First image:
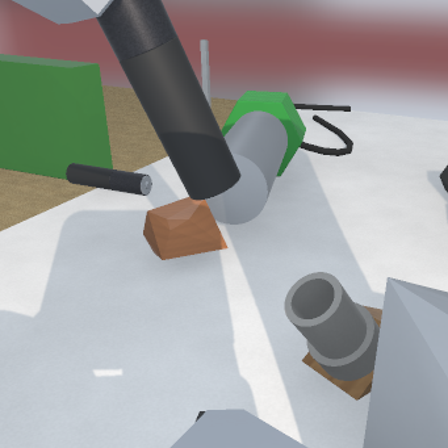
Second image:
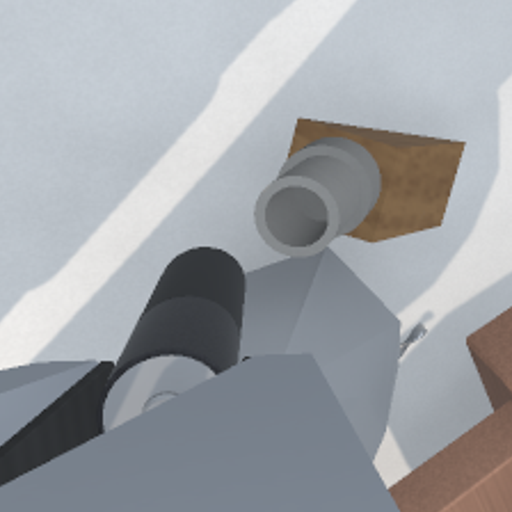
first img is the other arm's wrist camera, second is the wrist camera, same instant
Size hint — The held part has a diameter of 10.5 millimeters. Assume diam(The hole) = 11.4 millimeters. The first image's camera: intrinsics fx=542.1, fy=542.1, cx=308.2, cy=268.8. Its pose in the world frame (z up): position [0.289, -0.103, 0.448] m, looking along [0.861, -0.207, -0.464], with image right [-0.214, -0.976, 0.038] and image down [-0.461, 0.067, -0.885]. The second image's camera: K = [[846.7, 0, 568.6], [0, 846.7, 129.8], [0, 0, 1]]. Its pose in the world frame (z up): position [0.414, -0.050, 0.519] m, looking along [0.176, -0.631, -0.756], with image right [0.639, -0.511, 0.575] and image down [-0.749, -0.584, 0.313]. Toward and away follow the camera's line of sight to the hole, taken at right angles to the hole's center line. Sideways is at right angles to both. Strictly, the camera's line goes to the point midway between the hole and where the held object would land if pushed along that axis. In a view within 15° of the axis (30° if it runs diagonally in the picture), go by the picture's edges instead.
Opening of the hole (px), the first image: (312, 298)
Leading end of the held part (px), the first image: (216, 186)
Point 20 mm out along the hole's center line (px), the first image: (275, 251)
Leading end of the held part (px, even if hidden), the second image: (203, 285)
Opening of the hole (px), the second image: (296, 217)
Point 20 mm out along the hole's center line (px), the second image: (258, 252)
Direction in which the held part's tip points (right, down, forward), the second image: [-0.34, -0.07, 0.94]
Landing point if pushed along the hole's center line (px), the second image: (296, 204)
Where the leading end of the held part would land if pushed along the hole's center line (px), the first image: (304, 297)
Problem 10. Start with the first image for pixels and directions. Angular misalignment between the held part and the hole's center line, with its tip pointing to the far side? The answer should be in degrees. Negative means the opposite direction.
-15
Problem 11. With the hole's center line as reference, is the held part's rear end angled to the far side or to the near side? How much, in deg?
Far side, 15 degrees
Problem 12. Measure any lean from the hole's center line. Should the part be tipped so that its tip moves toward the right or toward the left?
Its tip should move toward the right.
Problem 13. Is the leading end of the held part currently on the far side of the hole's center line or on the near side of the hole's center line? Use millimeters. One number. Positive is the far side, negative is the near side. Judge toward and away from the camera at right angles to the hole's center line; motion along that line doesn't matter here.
+1.9
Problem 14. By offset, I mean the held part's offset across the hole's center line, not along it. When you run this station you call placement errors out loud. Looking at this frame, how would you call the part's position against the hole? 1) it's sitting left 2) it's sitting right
1
